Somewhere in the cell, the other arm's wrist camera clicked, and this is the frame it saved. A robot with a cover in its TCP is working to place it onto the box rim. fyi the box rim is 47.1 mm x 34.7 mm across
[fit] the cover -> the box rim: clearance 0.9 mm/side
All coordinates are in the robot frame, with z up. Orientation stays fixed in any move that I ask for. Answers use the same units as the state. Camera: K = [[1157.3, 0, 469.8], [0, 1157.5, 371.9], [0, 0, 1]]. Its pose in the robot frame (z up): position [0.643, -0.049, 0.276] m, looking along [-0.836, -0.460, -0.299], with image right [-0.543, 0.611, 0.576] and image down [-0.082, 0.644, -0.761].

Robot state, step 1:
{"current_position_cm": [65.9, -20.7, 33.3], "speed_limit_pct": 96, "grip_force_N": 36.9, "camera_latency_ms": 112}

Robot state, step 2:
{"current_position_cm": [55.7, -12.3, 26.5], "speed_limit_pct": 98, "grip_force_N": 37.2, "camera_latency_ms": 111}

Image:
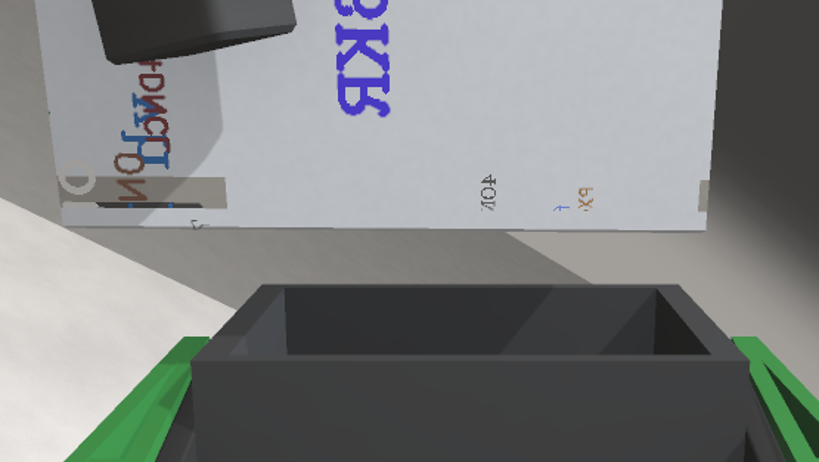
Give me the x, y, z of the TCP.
[55.7, -12.3, 26.5]

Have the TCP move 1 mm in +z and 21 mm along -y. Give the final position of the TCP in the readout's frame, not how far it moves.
[55.7, -14.4, 26.6]

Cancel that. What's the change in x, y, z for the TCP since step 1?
[-10.2, 8.4, -6.8]

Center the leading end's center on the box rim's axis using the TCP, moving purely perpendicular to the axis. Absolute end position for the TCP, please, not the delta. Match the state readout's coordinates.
[55.7, -11.6, 26.9]

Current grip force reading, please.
37.2 N
